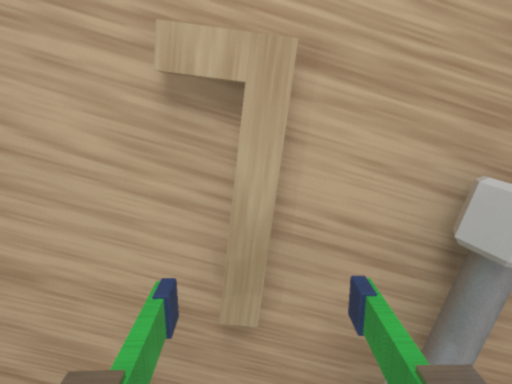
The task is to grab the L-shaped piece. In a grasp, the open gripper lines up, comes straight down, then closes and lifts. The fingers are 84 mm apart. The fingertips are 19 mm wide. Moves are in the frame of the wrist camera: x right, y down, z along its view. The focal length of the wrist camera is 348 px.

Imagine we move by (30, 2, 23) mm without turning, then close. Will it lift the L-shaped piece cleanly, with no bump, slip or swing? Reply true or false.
false

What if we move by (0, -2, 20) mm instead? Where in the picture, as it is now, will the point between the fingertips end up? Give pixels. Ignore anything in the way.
(262, 282)
